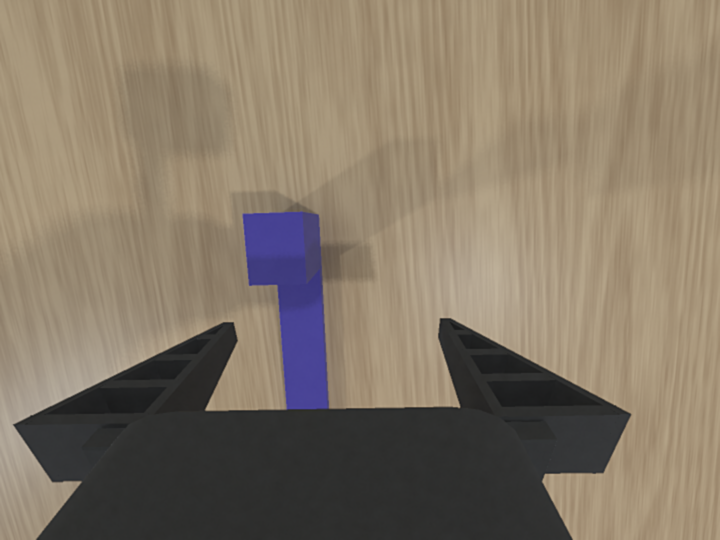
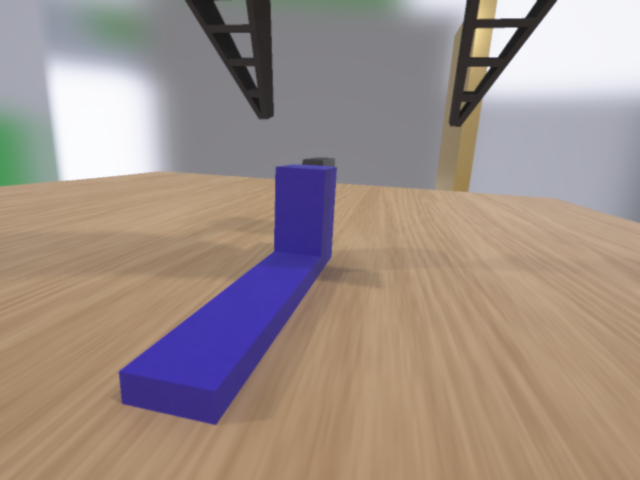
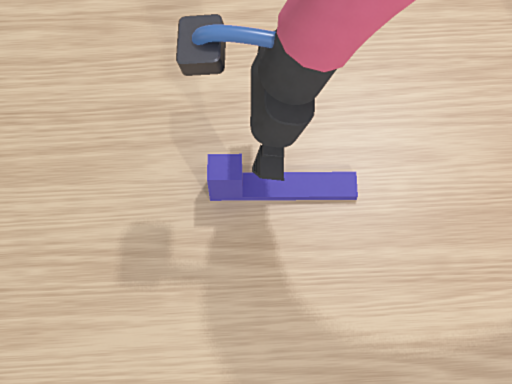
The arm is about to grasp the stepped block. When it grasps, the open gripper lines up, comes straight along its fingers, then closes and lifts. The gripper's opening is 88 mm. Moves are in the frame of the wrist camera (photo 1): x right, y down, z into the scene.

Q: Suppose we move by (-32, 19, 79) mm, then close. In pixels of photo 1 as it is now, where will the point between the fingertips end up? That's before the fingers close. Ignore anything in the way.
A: (299, 335)

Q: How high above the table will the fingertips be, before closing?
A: 12 mm

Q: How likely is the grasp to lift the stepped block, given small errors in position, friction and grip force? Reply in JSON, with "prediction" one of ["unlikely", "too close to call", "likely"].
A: {"prediction": "too close to call"}

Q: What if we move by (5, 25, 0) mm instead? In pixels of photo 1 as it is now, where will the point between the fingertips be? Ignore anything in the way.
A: (347, 388)

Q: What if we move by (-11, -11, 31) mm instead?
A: (320, 298)
